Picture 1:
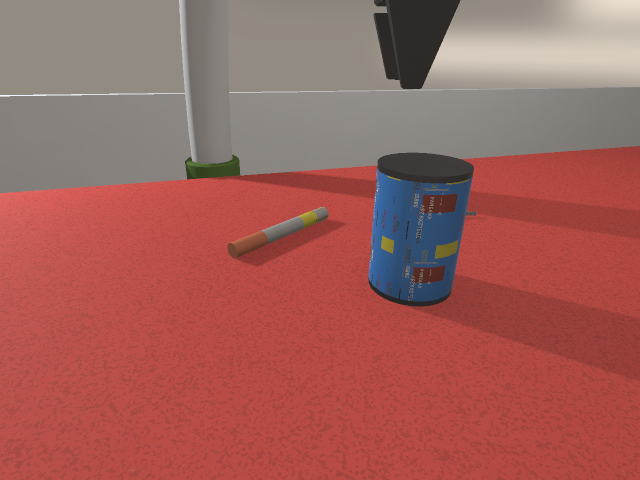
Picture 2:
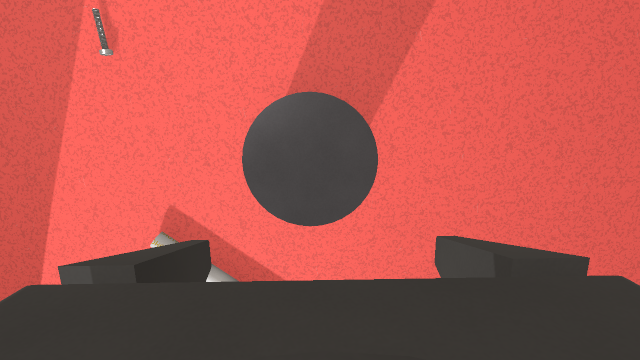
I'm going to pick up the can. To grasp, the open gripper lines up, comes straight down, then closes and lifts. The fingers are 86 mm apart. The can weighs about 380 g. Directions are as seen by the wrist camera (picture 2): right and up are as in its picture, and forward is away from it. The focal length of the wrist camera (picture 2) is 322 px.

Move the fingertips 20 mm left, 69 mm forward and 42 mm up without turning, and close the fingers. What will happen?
A finger hits the can on the way in.

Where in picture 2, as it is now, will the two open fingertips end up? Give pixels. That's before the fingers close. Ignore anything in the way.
(216, 156) and (360, 153)

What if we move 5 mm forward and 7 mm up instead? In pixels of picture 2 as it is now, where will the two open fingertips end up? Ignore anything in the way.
(214, 233) and (430, 229)

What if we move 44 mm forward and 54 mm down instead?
(239, 338) and (405, 336)
